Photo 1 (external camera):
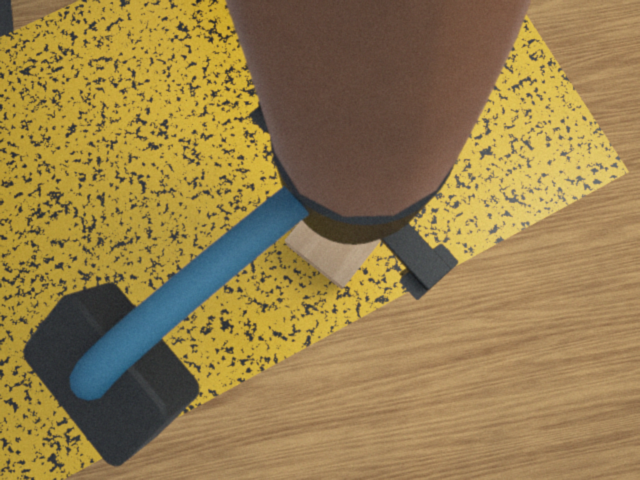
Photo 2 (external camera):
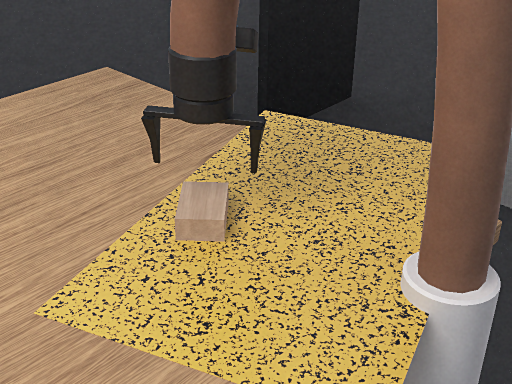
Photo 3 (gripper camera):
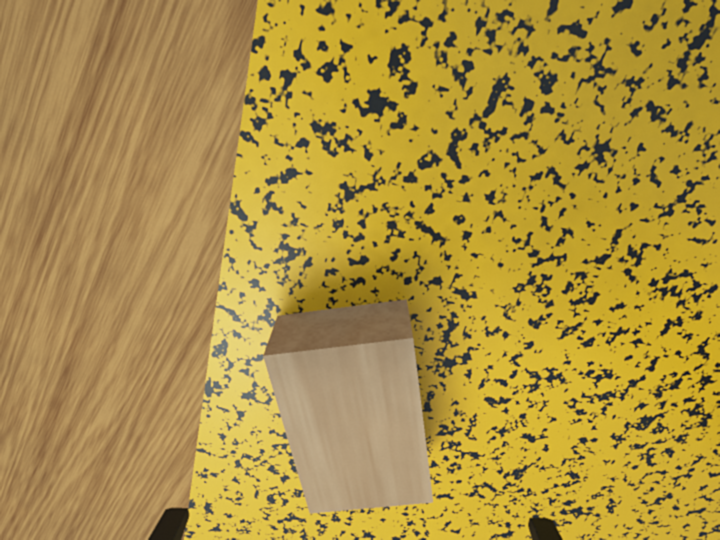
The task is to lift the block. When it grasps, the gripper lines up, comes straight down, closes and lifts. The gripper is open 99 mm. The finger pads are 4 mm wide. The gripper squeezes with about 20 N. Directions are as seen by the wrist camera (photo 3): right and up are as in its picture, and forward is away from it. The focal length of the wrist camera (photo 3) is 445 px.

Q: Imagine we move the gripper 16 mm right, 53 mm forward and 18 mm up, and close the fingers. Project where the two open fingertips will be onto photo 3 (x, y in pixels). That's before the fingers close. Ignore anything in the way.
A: [276, 396] and [517, 402]

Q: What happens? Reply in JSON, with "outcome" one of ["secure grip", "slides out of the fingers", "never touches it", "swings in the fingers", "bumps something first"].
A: {"outcome": "secure grip"}
